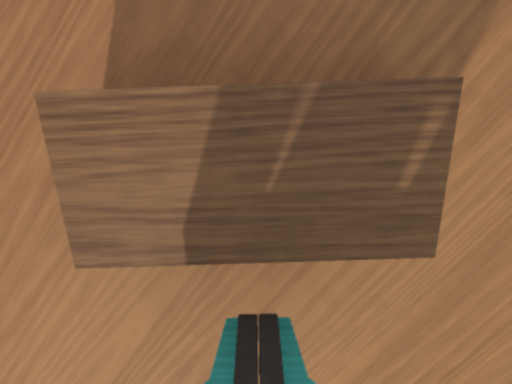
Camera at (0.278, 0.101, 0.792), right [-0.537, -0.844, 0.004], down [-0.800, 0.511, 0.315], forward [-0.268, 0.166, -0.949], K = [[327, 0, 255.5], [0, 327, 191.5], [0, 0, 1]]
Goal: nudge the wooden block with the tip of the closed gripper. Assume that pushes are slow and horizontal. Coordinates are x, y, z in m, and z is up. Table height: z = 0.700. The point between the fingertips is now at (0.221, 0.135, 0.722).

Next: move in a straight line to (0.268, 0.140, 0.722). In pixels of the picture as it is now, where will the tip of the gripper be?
(133, 214)

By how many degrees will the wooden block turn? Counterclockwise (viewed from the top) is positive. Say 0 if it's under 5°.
-26
